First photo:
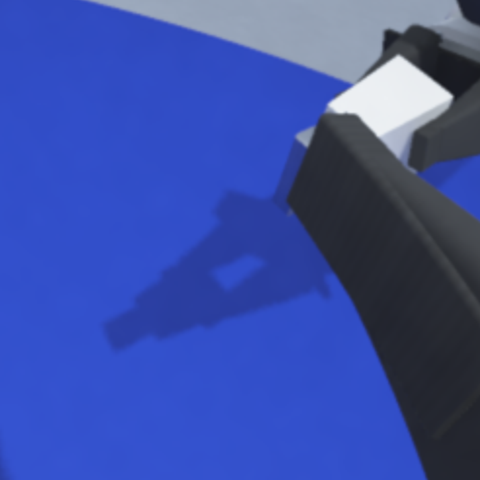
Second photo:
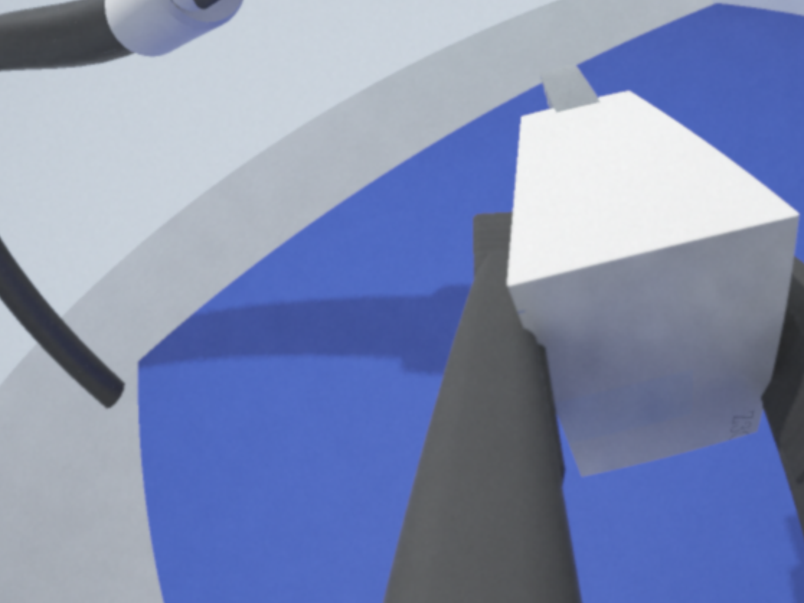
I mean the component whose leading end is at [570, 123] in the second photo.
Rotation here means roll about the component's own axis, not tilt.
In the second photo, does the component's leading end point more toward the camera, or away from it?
away

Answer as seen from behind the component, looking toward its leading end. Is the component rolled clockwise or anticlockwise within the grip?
anticlockwise

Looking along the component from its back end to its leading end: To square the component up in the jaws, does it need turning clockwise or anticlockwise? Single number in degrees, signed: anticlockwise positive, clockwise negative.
-15

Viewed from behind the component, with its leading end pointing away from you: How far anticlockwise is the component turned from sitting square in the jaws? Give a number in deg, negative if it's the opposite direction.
+15
